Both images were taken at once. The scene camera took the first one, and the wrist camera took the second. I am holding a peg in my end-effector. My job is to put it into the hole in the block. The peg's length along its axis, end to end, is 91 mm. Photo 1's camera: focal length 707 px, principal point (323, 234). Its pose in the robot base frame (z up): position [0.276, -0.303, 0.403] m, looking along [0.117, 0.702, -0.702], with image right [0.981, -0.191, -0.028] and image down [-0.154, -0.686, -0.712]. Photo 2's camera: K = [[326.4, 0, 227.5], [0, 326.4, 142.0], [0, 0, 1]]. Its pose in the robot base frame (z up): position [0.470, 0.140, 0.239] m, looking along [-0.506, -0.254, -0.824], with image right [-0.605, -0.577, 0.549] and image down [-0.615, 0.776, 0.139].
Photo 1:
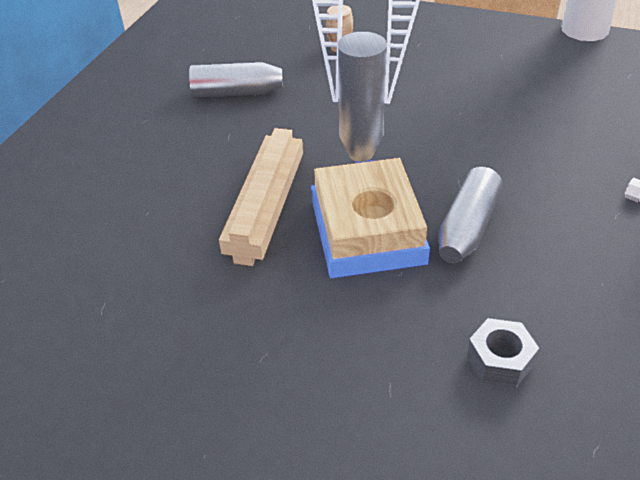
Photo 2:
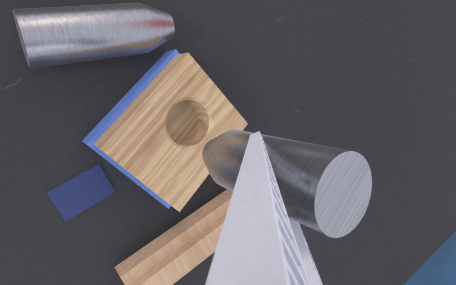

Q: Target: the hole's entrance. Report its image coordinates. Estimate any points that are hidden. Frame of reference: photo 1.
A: (373, 202)
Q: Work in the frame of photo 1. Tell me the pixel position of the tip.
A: (360, 154)
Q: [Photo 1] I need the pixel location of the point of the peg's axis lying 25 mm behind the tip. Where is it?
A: (361, 126)
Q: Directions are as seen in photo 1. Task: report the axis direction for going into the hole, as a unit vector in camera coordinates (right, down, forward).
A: [0.03, 0.71, 0.70]
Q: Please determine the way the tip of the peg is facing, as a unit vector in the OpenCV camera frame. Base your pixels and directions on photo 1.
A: [0.03, 0.71, 0.70]
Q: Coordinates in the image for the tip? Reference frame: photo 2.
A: (215, 153)
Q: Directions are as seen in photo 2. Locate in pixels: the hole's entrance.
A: (190, 123)
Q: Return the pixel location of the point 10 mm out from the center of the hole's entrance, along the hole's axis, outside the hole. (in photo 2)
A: (196, 125)
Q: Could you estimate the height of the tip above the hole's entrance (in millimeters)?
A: 38.7
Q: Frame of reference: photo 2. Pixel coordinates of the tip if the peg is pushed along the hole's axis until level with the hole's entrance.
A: (186, 143)
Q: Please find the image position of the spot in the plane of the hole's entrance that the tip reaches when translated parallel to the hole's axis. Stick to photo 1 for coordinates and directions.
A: (360, 193)
